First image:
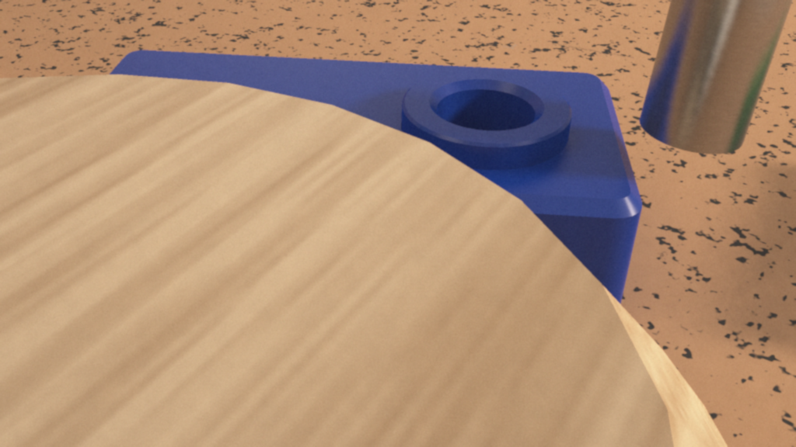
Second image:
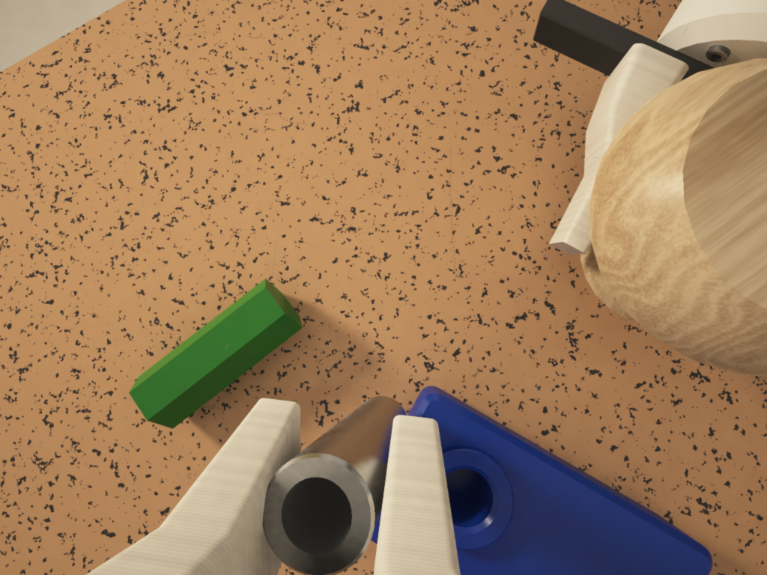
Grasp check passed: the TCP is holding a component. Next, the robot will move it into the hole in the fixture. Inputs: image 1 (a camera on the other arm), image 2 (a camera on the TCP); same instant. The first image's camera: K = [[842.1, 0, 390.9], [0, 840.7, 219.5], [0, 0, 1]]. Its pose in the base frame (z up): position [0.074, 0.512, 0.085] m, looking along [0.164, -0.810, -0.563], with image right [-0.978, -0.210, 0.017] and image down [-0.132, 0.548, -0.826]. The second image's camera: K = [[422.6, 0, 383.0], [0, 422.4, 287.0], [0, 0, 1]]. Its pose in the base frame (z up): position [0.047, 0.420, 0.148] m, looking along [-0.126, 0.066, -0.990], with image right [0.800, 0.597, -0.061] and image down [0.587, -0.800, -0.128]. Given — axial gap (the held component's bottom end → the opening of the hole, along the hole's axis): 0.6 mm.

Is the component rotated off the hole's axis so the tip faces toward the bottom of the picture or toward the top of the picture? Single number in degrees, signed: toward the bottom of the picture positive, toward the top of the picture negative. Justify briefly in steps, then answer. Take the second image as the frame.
Tip at (381, 423)
50 mm back along its center line: (342, 478)
If it were straight, that would be at (360, 482)
The difference has a component of 3.7 px toward the top of the picture
At about 6.54 px/mm, that's 3.7 / 6.54 = 0.6 mm
Its back end leans asin(0.6 / 50) = 1° that way, so its tip points toward the bottom of the picture
Final answer: 1

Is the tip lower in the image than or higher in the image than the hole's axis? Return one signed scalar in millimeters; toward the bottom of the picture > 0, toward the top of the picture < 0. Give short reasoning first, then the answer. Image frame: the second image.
Tip at (381, 423), hole at (465, 499)
Gap along the axis ≈ 0.6 mm
Pushed straight in, it lands at (381, 422)
Its miss has a component of 75.3 px toward the top of the picture
Scale that way ≈ 3.81 px/mm
Offset = 75.3 / 3.81 = 19.8 mm
Final answer: -19.8
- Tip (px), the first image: (690, 129)
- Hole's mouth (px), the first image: (486, 103)
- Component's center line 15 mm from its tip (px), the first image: (720, 30)
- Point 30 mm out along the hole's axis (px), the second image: (485, 554)
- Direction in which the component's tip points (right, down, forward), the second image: [0.12, 0.14, 0.98]
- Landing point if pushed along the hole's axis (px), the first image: (689, 133)

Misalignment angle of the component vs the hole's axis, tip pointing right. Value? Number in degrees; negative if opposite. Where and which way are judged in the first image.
-3

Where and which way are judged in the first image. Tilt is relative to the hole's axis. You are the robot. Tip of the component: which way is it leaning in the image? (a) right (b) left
b

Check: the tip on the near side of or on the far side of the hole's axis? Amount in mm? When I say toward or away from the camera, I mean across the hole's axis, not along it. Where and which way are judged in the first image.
Near side, 0.9 mm

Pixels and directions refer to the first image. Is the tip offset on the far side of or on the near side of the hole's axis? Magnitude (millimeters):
Near side, 0.9 mm
